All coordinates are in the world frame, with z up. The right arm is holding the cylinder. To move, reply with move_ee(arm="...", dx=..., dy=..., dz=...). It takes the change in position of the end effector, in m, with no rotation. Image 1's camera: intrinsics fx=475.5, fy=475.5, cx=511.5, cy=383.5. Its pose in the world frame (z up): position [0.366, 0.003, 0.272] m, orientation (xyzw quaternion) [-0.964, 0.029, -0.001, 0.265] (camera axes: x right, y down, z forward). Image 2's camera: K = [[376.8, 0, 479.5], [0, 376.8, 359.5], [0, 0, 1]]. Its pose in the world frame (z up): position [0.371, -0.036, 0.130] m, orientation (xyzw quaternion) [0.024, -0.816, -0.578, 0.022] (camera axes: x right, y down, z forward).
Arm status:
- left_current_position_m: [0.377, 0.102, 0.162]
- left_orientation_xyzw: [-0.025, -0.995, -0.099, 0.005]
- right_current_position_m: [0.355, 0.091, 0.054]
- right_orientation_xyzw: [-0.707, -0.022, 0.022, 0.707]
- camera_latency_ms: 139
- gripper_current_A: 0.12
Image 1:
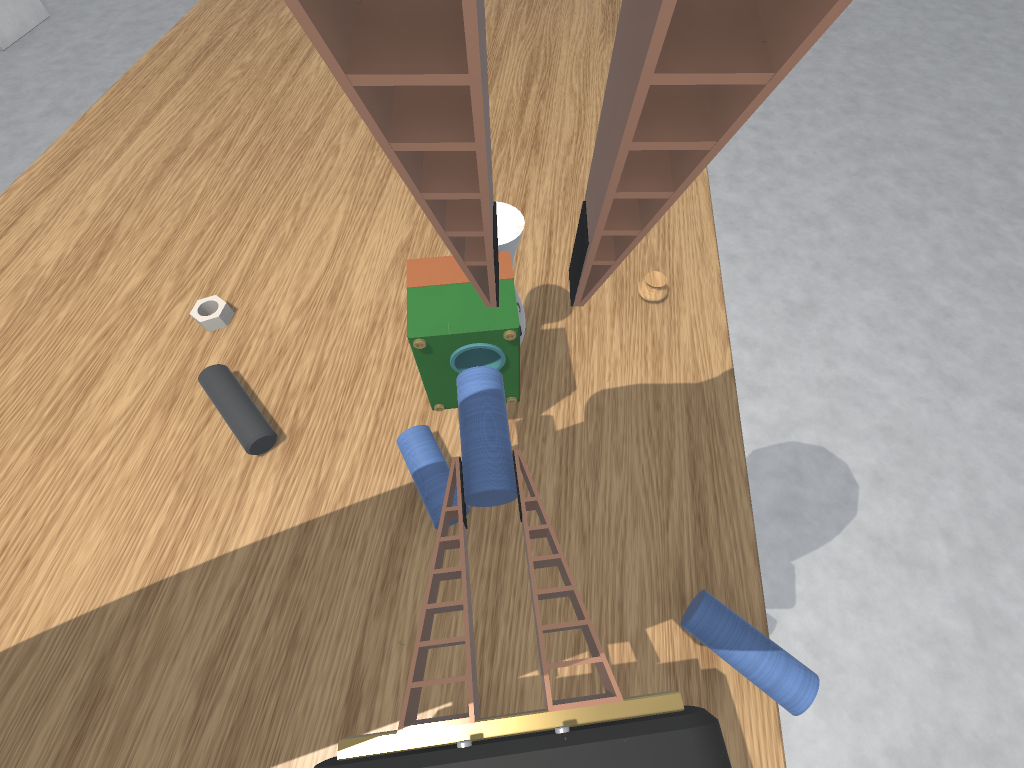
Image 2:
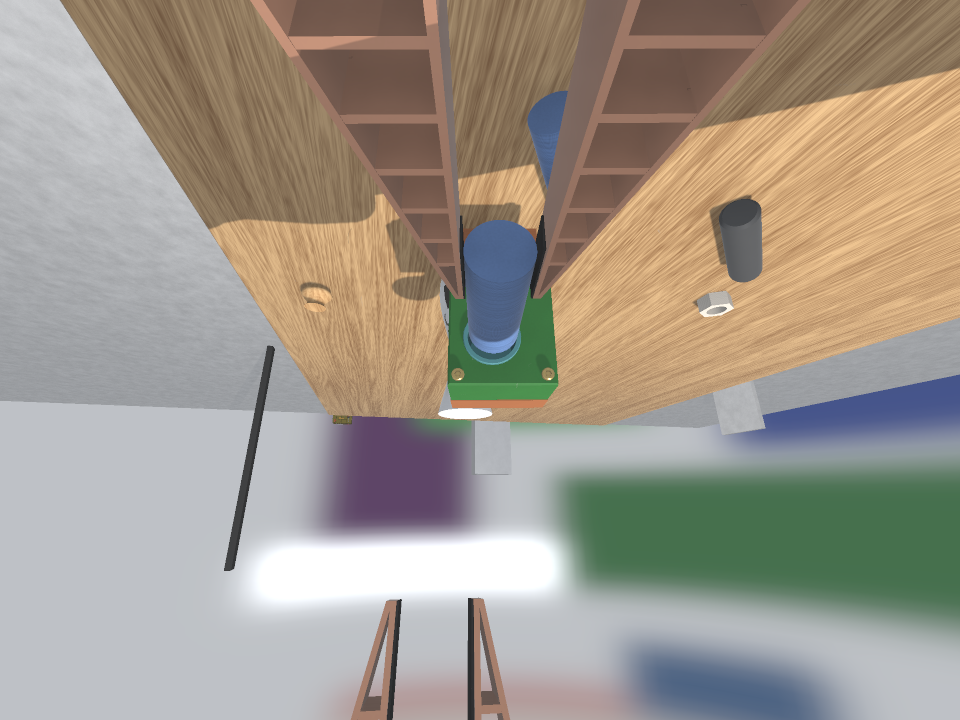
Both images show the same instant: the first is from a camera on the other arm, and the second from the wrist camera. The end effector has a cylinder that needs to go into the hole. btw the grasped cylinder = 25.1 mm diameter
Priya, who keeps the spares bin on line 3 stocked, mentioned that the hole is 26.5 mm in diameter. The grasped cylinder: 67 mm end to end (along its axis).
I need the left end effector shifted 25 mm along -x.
move_ee(arm="left", dx=-0.025, dy=0.000, dz=0.000)

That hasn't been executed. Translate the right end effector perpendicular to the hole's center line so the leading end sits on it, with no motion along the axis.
move_ee(arm="right", dx=0.000, dy=0.000, dz=-0.002)

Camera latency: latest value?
139 ms
